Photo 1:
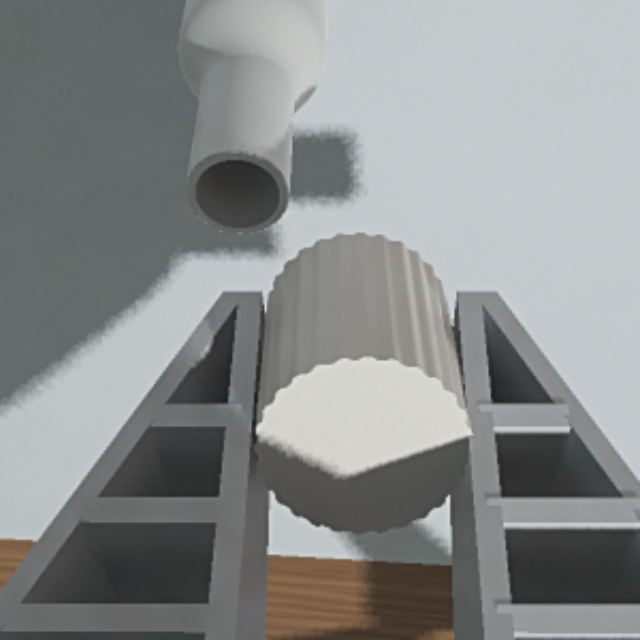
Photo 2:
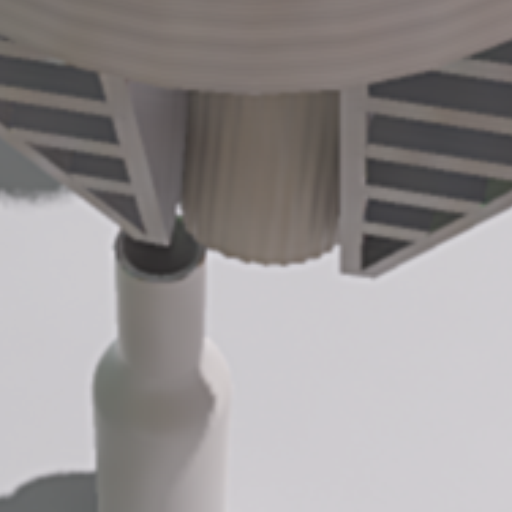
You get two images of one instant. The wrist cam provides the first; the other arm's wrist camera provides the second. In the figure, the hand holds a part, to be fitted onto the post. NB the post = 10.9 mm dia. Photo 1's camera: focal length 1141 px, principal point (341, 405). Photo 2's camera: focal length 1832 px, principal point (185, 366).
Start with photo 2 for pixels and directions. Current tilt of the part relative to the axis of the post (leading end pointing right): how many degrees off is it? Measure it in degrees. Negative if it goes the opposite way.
-4
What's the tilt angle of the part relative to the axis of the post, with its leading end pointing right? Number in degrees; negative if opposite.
-4
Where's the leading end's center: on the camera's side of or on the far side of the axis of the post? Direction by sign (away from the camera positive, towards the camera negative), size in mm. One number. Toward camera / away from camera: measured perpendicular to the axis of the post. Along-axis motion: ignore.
-6.8
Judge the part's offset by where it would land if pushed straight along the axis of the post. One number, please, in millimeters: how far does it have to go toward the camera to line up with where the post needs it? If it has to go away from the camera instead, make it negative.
-6.8 mm
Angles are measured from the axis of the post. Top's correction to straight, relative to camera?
13° toward the camera.
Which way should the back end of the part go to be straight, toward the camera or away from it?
Toward the camera, by 13°.
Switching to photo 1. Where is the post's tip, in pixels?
(237, 194)
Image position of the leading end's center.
(356, 315)
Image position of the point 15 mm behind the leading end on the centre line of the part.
(360, 398)
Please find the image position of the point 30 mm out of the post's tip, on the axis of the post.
(215, 406)
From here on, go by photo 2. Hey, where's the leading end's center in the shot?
(264, 214)
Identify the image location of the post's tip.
(160, 245)
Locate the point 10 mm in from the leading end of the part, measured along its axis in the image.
(274, 135)
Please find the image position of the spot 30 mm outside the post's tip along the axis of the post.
(159, 55)
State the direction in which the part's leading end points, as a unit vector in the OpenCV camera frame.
[-0.08, 0.76, 0.65]
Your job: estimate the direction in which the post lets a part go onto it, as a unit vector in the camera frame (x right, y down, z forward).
[-0.01, 0.59, 0.81]
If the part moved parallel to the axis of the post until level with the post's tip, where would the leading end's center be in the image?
(259, 294)
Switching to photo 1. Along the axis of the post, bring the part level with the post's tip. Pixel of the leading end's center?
(356, 228)
